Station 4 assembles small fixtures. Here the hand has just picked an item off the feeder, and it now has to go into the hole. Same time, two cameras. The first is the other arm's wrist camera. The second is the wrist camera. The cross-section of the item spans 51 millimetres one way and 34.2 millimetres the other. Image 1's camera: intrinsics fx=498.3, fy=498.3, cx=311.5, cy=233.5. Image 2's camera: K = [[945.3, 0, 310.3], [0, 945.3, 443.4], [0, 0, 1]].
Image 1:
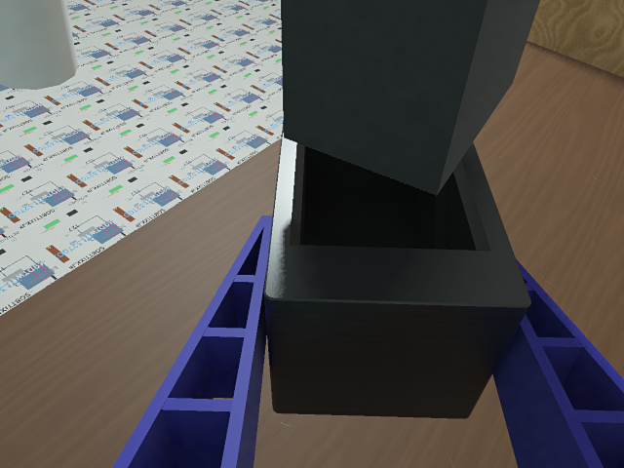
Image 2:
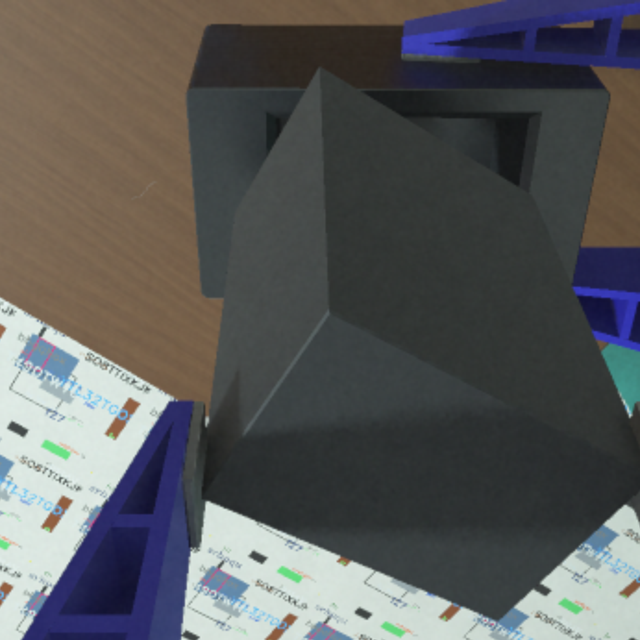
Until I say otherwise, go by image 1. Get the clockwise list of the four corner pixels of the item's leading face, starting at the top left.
(283, 138), (387, 49), (512, 84), (436, 196)
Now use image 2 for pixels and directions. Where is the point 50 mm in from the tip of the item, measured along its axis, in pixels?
(402, 334)
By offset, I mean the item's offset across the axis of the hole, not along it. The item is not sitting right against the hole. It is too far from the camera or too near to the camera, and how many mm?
Too near to the camera, by 6.2 mm.
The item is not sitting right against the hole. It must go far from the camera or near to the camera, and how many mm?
Far from the camera, by 6.2 mm.
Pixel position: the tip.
(383, 203)
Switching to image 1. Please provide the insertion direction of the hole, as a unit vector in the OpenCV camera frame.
[-0.02, 0.71, 0.71]
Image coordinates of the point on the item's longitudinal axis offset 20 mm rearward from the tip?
(423, 21)
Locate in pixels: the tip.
(407, 109)
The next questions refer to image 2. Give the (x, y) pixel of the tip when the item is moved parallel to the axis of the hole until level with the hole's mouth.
(379, 179)
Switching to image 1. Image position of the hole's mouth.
(379, 161)
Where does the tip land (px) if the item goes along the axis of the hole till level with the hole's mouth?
(399, 151)
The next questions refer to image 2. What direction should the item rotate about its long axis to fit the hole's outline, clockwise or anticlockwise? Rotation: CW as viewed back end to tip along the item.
anticlockwise
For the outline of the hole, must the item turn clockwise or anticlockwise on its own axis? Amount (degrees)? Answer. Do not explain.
anticlockwise, 30°
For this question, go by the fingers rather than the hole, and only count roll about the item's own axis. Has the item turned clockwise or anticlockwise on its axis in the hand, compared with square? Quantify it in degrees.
clockwise, 30°
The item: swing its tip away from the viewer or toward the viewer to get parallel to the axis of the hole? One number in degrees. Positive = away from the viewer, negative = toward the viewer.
0
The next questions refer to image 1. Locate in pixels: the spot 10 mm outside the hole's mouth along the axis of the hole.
(384, 125)
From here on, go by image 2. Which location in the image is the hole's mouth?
(398, 203)
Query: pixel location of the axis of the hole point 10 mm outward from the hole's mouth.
(401, 223)
